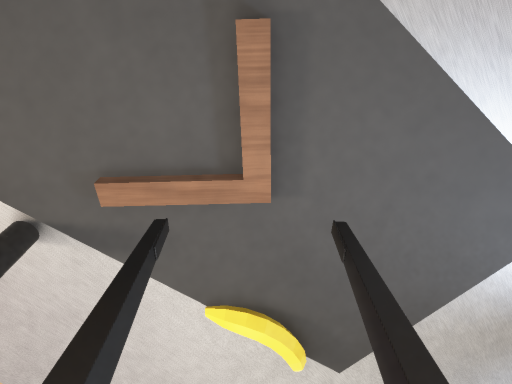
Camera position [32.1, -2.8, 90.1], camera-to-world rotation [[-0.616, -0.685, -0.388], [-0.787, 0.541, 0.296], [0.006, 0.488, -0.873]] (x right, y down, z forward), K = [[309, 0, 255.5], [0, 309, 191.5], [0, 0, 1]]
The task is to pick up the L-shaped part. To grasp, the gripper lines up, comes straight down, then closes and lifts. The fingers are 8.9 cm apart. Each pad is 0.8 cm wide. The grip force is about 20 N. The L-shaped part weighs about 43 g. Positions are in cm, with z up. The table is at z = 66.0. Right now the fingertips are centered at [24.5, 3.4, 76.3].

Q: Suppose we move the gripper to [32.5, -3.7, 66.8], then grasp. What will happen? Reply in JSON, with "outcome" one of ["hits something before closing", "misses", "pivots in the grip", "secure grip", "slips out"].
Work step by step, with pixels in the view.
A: Open fingertips: [191, 1] and [329, 4]
Their height above the table: 0.8 cm
Way in: clear.
Between the pads: nothing. They close 0.4 cm to the side of it.
Answer: {"outcome": "misses"}

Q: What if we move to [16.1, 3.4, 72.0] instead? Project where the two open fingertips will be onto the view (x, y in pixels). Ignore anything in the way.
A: [261, 261] and [376, 263]

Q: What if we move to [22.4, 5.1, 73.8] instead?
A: [184, 234] and [319, 236]
